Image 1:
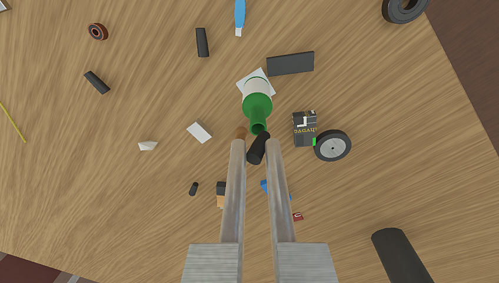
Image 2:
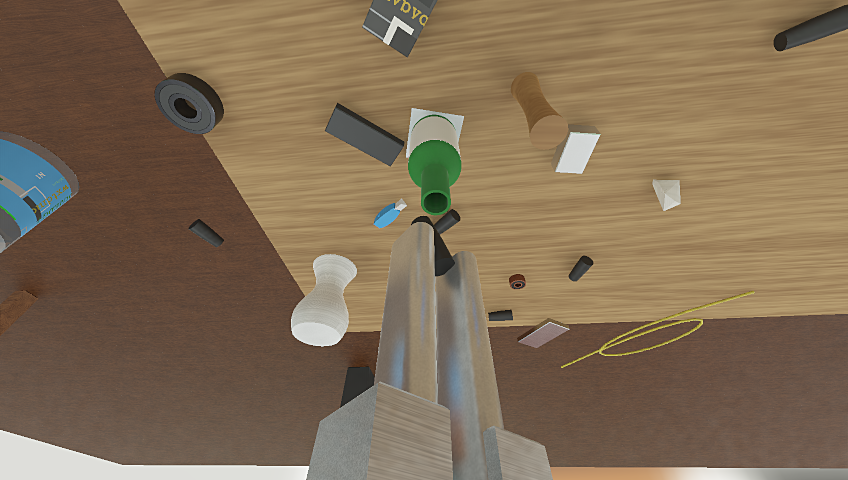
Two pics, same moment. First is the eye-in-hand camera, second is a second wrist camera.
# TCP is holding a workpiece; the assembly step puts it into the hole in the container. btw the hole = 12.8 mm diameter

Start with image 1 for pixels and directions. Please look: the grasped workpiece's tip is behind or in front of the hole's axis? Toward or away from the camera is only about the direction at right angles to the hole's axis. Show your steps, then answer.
Image 1: tip at (264, 135), hole at (258, 129)
Image 2: tip at (420, 223), hole at (435, 202)
Let g be the gap along the axis, d the offset away from image 1's camera, and s the offset to the right in image 1
s ≈ 5.5 mm
In image 1 it looks 5.0 mm out along the axis: 0.59 g + 0.81 d - 0.02 s = 5.0
In image 2 it looks 9.4 mm out along the axis: 0.55 g - 0.65 d - 0.53 s = 9.4
Solving: g = 16.0 mm, d = -5.4 mm
=> in front
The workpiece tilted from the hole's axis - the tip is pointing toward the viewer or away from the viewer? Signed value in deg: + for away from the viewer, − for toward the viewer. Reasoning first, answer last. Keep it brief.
Tip at (264, 135)
20 mm back along its center line: (256, 152)
If it were straight, that would be at (266, 151)
The difference has a component of 1.3 px away from the viewer
At about 0.97 px/mm, that's 1.3 / 0.97 = 1.3 mm
Its tail end leans asin(1.3 / 20) = 4° that way, so its tip points toward the viewer
=> -4
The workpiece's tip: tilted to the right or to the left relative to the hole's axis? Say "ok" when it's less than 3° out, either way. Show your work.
Tip at (264, 135)
20 mm back along its center line: (256, 152)
If it were straight, that would be at (266, 151)
The difference has a component of 9.8 px to the left
At about 1.33 px/mm, that's 9.8 / 1.33 = 7.4 mm
Its tail end leans asin(7.4 / 20) = 22° that way, so its tip points to the right
=> right
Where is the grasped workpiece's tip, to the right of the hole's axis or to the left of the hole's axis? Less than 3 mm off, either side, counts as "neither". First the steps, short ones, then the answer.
Tip at (264, 135), hole at (258, 129)
Gap along the axis ≈ 16.1 mm
Pushed straight in, it lands at (263, 124)
Its miss has a component of 6.1 px to the right
Scale that way ≈ 1.11 px/mm
Offset = 6.1 / 1.11 = 5.5 mm
=> right
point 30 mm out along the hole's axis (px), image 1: (259, 151)
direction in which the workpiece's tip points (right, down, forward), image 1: [0.37, -0.67, 0.65]
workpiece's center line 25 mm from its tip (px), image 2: (439, 262)
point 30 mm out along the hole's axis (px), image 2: (437, 239)
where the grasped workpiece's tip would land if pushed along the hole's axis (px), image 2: (421, 204)
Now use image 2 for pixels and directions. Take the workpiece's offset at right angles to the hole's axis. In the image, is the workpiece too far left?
Yes
